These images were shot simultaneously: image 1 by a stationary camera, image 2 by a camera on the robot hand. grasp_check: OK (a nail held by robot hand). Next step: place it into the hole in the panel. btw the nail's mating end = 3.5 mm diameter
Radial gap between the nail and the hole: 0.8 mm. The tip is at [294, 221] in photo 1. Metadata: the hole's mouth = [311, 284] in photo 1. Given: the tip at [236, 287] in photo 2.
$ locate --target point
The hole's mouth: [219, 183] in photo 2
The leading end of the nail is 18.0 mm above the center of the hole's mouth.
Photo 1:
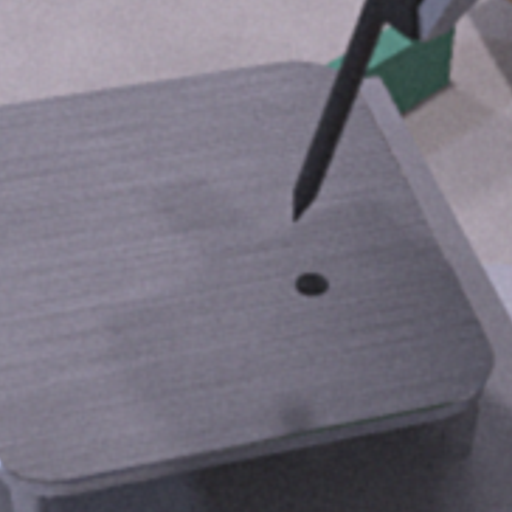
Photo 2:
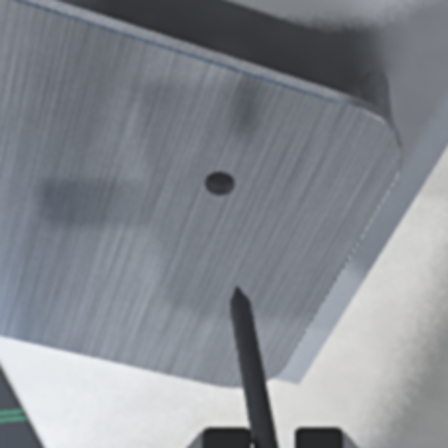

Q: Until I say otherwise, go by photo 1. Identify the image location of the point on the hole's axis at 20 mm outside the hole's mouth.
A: [317, 181]

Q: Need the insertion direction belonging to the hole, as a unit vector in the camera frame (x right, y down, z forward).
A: [-0.01, 0.73, 0.68]

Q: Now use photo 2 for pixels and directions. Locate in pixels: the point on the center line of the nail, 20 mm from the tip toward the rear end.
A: [250, 359]

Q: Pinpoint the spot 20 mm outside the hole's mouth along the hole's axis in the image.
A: [215, 268]

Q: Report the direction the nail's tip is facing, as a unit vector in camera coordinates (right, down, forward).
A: [-0.12, -0.62, 0.77]

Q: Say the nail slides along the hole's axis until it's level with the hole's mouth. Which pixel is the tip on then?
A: [239, 211]

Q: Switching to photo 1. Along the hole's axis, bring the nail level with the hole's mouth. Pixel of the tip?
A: [290, 313]

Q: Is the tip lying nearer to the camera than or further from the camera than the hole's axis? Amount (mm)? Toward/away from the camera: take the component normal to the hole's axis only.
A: 6 mm nearer

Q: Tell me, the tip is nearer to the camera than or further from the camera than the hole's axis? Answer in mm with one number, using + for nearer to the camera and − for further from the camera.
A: 6

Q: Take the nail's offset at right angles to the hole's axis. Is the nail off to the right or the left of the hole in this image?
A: The left

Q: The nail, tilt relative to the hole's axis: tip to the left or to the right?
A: left

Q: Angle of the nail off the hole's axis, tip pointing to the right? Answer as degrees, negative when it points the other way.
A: -14.8

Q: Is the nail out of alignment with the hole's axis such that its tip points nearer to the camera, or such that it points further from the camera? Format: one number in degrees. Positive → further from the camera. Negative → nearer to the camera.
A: -2.8

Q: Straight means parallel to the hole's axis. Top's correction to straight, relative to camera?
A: 2.8° toward the camera.

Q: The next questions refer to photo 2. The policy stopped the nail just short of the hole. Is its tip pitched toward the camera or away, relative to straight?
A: Its tip is pitched away from the camera.

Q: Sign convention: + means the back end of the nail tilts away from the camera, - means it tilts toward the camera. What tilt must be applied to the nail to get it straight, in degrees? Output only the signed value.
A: +13.8
